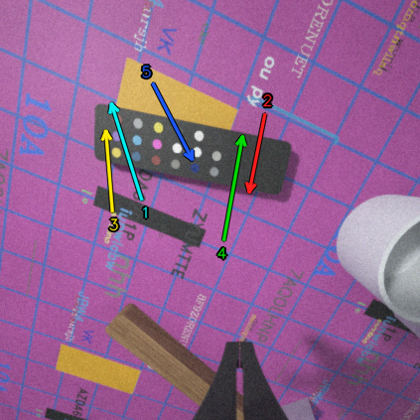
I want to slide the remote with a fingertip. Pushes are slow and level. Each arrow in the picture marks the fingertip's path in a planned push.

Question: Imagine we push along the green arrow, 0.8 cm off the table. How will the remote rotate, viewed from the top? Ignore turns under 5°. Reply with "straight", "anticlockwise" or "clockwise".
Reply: anticlockwise
